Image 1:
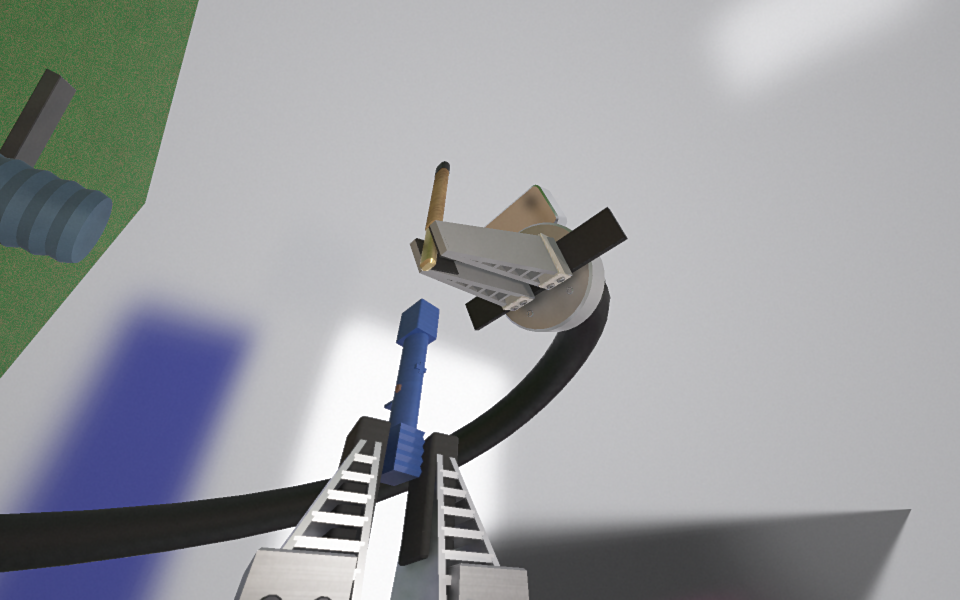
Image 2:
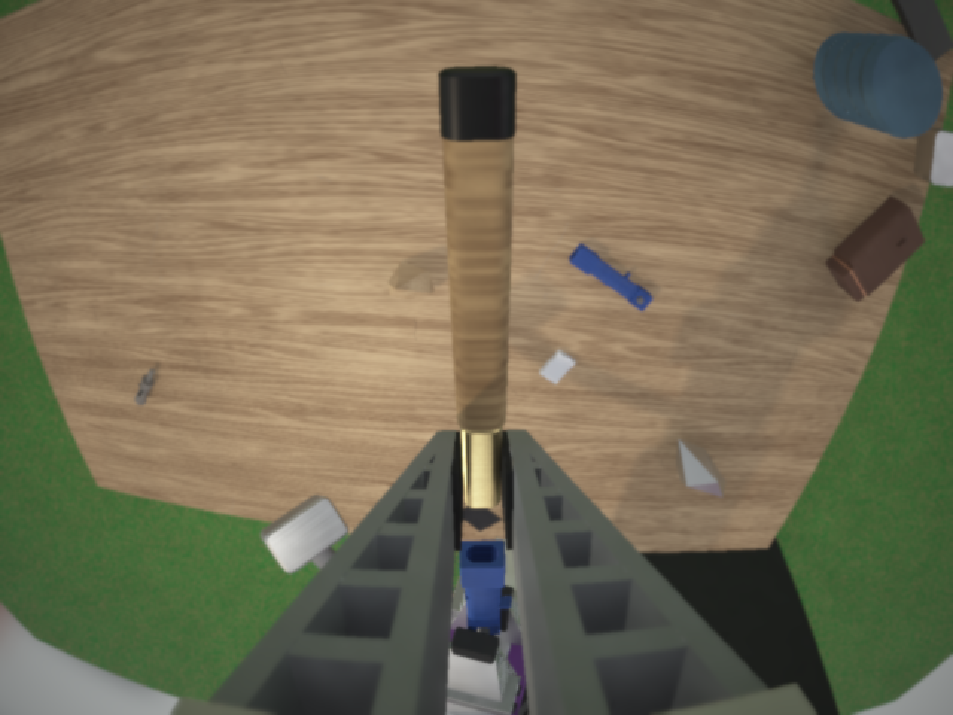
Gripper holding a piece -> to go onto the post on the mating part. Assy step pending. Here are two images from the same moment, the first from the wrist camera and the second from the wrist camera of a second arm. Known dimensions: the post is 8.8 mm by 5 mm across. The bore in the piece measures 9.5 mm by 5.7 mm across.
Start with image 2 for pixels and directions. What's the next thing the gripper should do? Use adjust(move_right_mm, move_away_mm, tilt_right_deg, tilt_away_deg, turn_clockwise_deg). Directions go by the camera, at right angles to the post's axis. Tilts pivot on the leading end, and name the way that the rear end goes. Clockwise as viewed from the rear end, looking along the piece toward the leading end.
adjust(0.3, 0.0, 0, 0, 0)
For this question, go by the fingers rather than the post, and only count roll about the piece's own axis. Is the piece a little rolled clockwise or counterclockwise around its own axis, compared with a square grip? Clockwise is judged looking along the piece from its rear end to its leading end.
clockwise
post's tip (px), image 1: (427, 266)
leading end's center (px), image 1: (420, 311)
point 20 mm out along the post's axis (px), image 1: (422, 298)
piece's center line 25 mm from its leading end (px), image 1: (412, 365)
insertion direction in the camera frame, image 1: [0.00, -0.72, 0.69]
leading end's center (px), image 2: (482, 553)
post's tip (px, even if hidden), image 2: (482, 502)
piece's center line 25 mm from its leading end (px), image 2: (482, 588)
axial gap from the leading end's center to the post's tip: 27 mm
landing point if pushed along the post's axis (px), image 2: (481, 502)
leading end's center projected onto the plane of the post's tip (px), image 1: (427, 266)
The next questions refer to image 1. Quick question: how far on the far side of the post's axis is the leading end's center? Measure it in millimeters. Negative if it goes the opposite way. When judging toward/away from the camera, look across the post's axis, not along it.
0
